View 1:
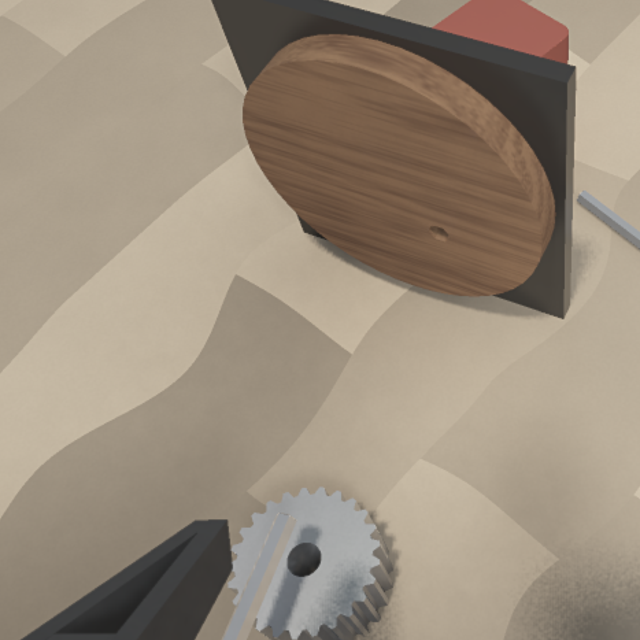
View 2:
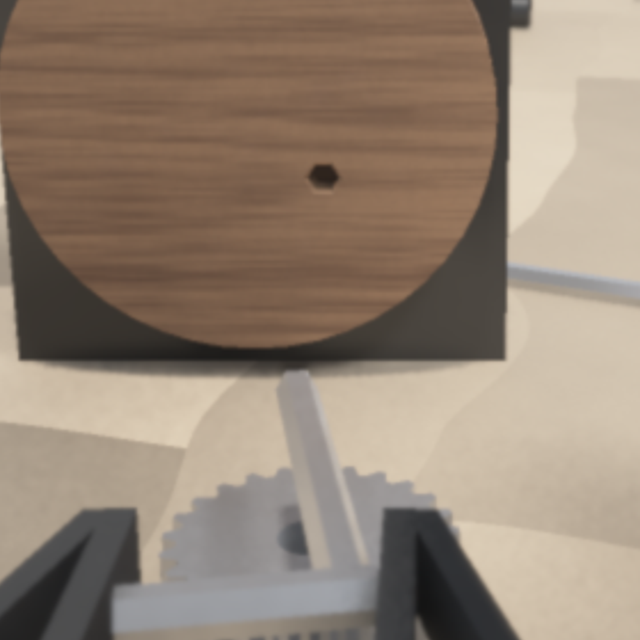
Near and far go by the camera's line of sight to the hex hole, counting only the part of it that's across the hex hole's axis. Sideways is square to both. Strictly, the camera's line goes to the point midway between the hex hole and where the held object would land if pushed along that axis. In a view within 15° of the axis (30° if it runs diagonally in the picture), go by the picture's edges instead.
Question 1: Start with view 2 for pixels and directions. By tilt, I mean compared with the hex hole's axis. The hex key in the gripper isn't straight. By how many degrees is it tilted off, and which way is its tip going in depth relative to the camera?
9°, tip away from the camera
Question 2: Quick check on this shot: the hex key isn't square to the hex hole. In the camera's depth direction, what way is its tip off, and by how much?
Away from the camera, 9°
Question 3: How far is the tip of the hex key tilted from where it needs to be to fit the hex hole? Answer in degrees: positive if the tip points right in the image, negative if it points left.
-8°
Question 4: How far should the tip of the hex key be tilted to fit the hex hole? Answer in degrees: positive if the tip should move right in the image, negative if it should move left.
+8°
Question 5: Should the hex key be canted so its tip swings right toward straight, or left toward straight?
Right
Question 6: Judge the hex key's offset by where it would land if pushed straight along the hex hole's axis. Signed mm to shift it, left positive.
2 mm
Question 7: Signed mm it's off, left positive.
-2 mm
